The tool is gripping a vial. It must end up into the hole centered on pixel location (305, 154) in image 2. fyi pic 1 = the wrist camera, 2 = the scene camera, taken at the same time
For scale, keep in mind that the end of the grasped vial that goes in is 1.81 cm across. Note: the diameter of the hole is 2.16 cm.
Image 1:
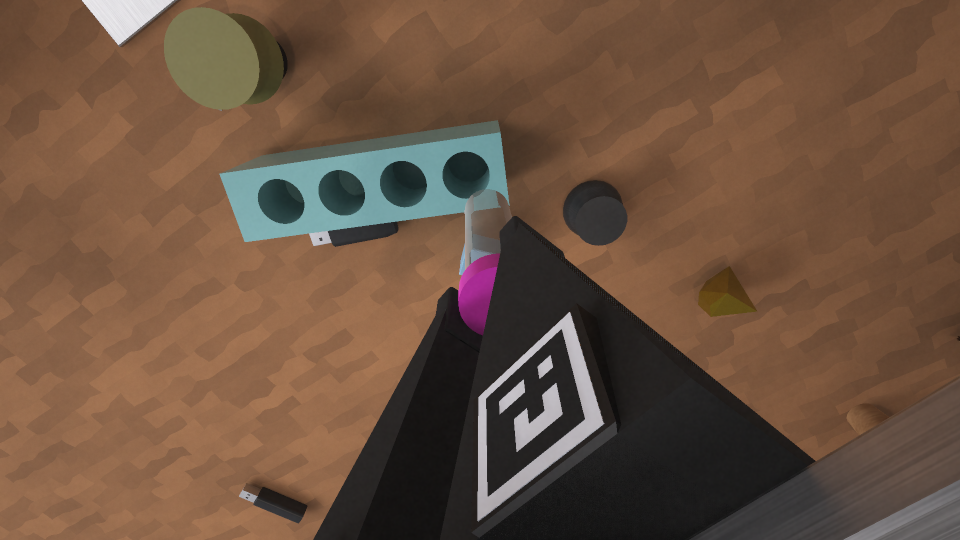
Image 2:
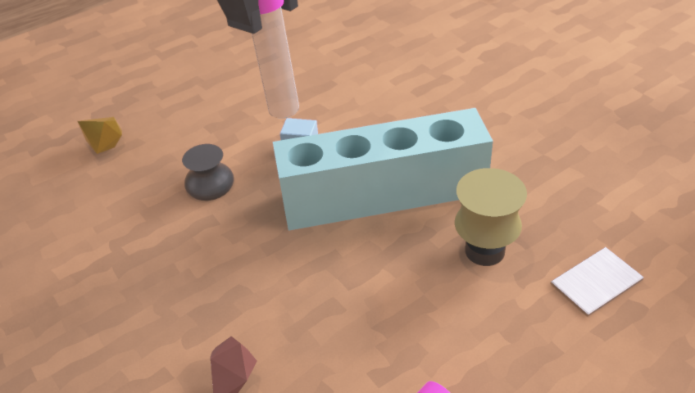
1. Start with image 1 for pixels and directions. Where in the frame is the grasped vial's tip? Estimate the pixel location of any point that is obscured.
(486, 210)
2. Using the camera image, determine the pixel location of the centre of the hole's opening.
(466, 175)
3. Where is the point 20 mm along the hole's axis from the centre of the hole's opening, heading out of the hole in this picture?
(464, 186)
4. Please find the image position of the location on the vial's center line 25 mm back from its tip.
(490, 232)
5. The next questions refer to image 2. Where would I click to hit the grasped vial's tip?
(284, 110)
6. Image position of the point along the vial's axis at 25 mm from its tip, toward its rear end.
(276, 73)
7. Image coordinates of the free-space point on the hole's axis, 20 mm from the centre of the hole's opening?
(301, 128)
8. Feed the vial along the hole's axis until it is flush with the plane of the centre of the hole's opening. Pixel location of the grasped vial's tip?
(289, 147)
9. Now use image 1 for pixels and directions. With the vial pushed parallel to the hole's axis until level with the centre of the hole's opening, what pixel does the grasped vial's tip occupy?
(486, 191)
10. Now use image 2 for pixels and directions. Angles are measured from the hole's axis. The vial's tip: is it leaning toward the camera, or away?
toward
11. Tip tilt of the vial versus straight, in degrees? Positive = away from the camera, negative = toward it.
-2.3°
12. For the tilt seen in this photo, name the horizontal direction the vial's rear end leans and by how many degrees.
Left, 2.1°
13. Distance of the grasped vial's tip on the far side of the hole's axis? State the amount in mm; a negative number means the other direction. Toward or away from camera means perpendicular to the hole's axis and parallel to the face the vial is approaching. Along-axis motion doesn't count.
8.4
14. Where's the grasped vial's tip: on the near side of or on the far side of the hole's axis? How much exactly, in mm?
8.4 mm to the far side
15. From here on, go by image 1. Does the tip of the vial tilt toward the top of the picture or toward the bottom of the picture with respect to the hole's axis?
Up
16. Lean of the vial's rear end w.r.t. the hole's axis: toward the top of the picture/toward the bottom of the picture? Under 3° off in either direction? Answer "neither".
neither
